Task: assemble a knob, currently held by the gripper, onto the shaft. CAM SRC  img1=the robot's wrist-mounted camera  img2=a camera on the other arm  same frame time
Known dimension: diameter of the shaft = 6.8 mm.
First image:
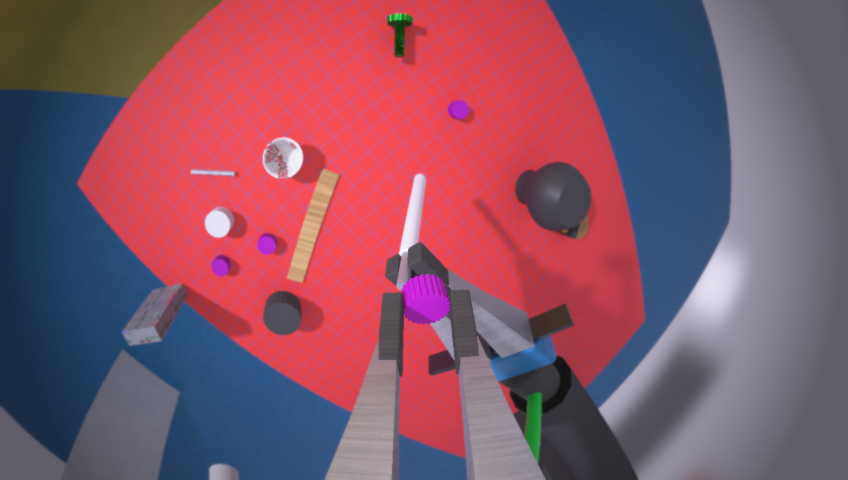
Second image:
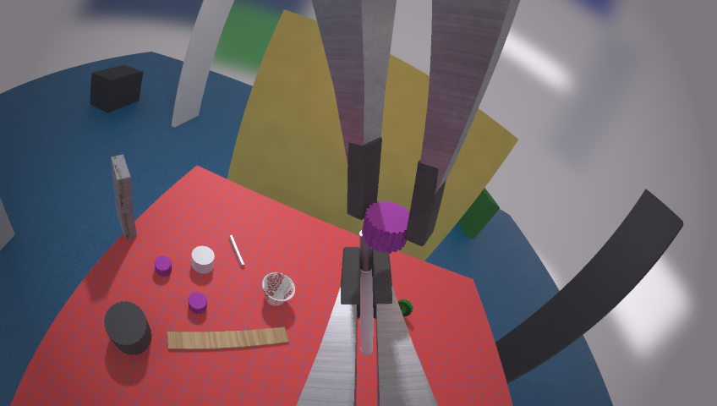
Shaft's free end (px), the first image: [402, 286]
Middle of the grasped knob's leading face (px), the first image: [423, 290]
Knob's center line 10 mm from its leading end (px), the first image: [426, 304]
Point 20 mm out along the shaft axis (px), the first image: [398, 315]
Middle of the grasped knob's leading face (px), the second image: [384, 236]
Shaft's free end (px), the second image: [365, 233]
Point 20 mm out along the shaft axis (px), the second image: [365, 200]
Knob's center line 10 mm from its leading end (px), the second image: [388, 221]
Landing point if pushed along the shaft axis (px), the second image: [383, 240]
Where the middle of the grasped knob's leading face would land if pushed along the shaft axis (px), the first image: [423, 286]

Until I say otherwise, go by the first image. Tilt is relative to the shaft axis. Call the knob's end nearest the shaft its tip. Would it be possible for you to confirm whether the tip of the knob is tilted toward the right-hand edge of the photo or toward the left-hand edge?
It is tilted toward the left-hand edge.

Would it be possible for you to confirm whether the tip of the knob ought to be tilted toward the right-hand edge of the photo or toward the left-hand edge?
It ought to be tilted toward the right-hand edge.

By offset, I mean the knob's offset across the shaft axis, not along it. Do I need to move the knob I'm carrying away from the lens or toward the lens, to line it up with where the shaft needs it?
I need to move it away from the lens.

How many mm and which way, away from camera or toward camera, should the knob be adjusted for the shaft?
1.6 mm away from the camera.

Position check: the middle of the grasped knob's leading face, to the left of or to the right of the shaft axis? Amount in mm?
10.8 mm right

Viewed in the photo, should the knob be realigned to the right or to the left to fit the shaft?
Left
